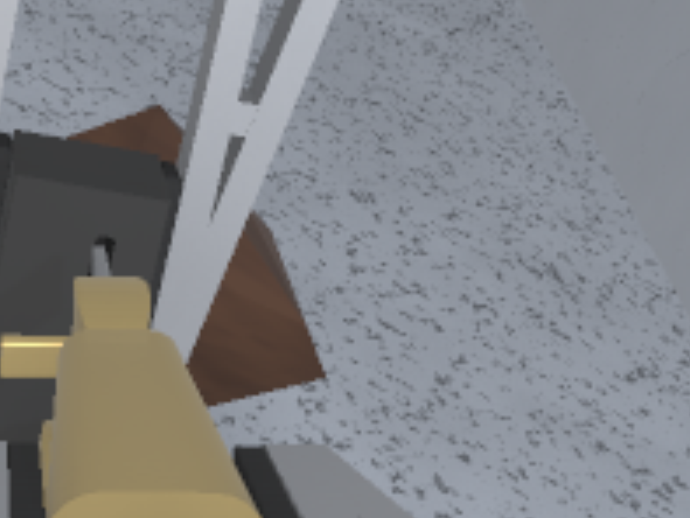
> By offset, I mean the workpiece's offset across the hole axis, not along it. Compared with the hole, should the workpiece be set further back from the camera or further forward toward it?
Further back
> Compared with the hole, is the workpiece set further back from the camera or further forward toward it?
Further forward
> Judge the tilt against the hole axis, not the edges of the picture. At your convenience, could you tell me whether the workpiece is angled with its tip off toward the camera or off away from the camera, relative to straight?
Away
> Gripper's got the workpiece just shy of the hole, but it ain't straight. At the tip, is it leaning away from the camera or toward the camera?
Away
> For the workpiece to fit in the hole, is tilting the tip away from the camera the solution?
No
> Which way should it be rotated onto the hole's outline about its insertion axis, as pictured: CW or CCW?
CW
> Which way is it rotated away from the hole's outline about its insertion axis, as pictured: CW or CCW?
CCW
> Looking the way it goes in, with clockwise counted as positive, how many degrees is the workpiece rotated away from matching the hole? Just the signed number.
-10
